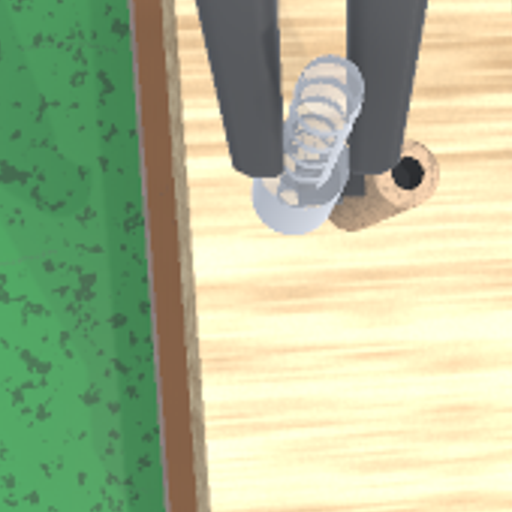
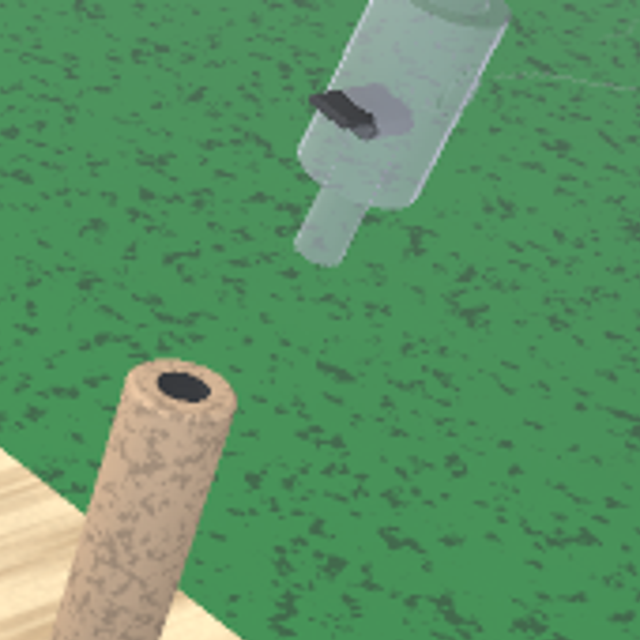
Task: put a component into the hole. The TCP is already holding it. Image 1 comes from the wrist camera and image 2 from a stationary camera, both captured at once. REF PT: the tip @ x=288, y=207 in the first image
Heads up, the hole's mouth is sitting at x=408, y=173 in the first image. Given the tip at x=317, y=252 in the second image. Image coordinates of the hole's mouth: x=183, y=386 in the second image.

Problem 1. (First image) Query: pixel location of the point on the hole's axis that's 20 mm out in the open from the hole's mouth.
x=451, y=150
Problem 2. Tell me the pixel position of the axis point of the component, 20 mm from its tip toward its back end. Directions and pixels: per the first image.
x=302, y=168
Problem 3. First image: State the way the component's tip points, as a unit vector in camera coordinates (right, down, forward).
[-0.09, 0.05, 0.99]
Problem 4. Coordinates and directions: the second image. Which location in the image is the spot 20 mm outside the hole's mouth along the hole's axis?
x=258, y=145
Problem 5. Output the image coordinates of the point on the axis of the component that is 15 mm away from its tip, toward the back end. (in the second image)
x=403, y=81
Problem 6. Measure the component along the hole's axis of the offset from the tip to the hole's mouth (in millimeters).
5.5
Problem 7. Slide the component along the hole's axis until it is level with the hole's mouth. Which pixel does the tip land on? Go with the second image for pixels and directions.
x=296, y=314
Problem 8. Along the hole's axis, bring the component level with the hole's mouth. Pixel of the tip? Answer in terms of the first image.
x=281, y=211
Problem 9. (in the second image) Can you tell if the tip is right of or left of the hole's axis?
Right
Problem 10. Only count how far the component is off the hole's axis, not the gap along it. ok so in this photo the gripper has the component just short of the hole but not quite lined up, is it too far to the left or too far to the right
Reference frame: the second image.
too far to the right
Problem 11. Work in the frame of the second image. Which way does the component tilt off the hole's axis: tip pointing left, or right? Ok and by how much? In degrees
7° left
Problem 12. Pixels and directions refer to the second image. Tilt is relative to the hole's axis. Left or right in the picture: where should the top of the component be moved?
Left
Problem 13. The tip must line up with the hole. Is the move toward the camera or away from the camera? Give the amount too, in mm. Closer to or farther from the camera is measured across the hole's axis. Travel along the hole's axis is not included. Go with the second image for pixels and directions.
15.7 mm toward
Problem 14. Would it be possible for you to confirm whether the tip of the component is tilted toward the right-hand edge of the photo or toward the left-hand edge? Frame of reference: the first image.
It is tilted toward the right-hand edge.
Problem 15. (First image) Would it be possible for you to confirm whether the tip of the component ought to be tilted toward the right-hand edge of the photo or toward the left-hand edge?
It ought to be tilted toward the left-hand edge.
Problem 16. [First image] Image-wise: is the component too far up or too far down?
Too far down
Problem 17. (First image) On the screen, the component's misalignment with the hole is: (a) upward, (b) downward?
(b) downward
